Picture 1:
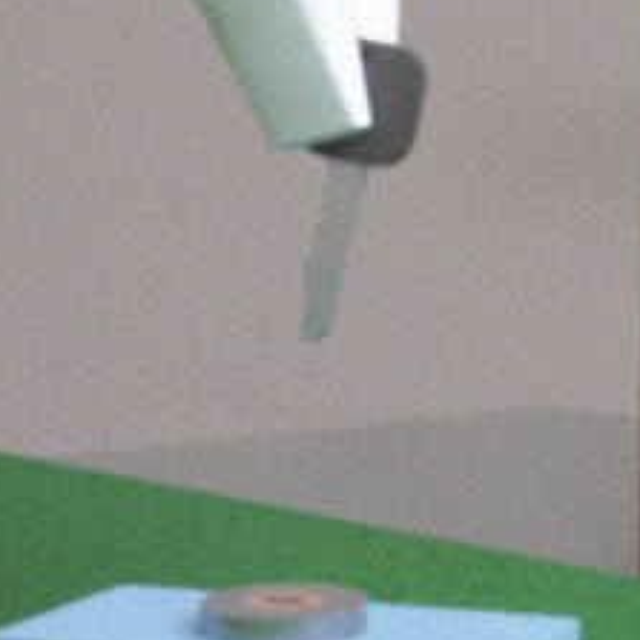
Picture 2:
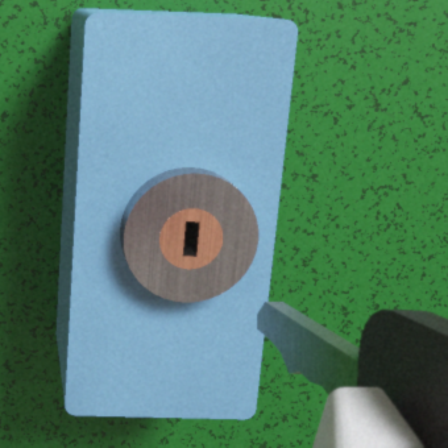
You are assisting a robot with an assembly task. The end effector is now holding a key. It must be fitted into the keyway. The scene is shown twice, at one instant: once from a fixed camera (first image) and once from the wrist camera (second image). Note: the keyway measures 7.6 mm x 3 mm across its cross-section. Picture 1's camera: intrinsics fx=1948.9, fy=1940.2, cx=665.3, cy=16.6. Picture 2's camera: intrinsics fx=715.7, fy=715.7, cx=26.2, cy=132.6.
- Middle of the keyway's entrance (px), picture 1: [283, 600]
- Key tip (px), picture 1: [307, 341]
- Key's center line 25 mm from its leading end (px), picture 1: [338, 198]
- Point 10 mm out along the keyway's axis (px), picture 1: [285, 540]
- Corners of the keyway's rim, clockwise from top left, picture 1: [259, 600], [267, 597], [308, 600], [300, 603]
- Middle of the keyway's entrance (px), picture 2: [191, 239]
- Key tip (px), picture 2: [265, 321]
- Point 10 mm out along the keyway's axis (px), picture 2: [203, 256]
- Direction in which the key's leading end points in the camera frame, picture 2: [-0.02, 0.01, 1.00]
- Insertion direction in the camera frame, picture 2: [-0.02, -0.20, 0.98]
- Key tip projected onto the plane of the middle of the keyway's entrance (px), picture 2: [192, 225]
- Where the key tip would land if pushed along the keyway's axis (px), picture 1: [299, 601]
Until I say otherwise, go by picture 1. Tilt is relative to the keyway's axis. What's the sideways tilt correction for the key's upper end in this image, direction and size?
Left, 10.6°
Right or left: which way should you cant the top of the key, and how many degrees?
Left, 10.6 degrees
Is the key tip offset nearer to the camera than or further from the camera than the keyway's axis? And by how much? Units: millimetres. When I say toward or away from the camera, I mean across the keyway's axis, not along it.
Nearer, 1.3 mm
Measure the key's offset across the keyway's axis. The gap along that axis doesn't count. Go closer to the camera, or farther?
Farther.
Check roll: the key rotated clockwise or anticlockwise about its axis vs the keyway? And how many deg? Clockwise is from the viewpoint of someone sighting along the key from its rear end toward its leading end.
0.0°
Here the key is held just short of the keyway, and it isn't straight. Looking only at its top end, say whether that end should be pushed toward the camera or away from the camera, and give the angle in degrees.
Away from the camera, 4.9°
